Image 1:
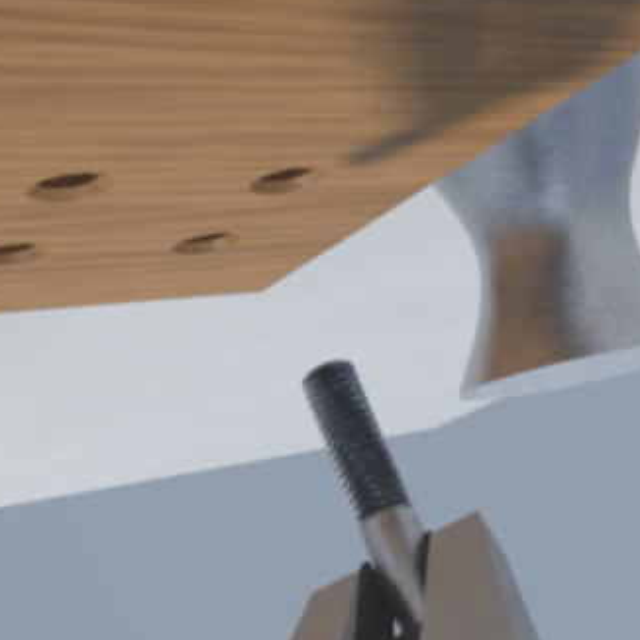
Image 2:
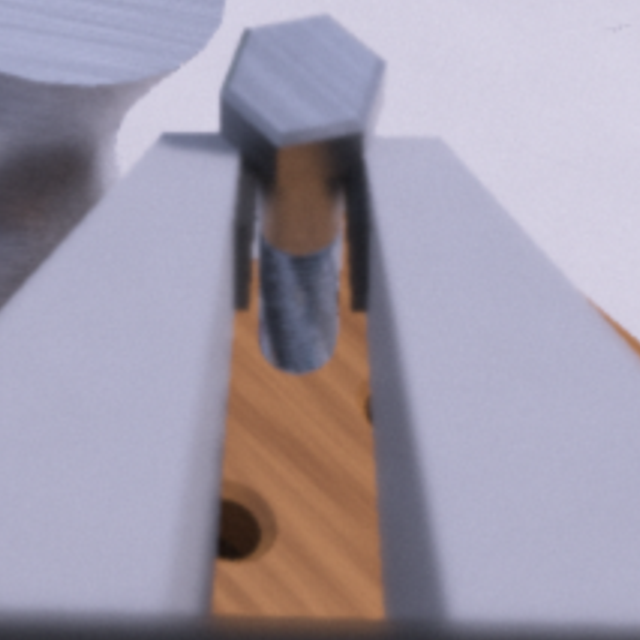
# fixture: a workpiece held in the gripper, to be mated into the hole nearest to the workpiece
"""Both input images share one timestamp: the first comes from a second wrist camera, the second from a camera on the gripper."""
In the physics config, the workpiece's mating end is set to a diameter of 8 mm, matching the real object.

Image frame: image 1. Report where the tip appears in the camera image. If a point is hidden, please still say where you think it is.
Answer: [327, 374]
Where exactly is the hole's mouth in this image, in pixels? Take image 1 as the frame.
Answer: [288, 181]
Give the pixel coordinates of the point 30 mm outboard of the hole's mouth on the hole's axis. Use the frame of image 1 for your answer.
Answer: [330, 390]
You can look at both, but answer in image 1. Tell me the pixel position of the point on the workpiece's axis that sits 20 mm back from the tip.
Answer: [379, 500]
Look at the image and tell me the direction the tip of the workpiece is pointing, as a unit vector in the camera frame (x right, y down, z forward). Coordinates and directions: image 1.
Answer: [-0.36, -0.84, 0.39]
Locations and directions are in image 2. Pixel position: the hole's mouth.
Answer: [227, 520]
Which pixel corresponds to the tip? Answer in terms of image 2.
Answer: [297, 341]
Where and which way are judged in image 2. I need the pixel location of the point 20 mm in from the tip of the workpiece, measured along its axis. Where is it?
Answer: [299, 235]
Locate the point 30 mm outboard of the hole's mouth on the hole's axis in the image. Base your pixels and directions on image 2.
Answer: [301, 330]
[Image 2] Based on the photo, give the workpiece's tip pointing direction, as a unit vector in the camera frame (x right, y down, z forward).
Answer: [0.01, 0.63, 0.77]
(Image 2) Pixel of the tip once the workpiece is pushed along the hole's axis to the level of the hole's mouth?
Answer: [230, 515]
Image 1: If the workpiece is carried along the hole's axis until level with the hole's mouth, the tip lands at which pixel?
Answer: [288, 183]
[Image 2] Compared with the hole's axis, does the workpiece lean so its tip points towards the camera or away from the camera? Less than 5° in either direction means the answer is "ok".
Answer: away
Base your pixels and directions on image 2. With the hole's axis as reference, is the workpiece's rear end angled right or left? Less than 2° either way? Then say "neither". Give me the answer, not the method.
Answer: left
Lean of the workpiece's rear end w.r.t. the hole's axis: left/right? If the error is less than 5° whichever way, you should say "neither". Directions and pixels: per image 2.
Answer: left
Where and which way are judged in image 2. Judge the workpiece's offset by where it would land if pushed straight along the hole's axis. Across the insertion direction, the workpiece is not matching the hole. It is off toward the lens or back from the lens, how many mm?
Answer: Back from the lens, 0.9 mm.
